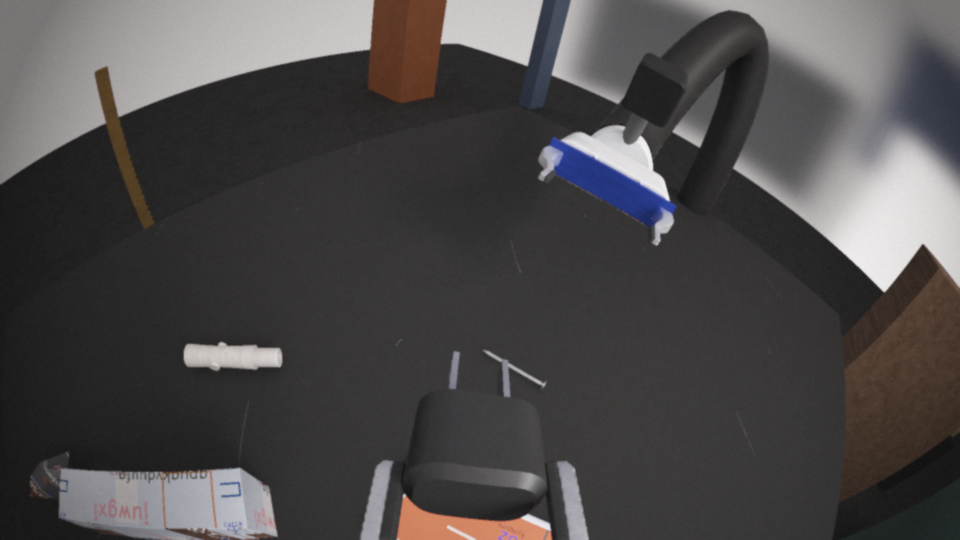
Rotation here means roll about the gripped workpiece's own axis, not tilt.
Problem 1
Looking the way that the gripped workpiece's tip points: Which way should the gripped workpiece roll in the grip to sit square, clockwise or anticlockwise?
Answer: anticlockwise
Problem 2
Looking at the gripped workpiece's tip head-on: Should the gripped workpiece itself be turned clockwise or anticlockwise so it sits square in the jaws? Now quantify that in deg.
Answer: clockwise, 11 degrees
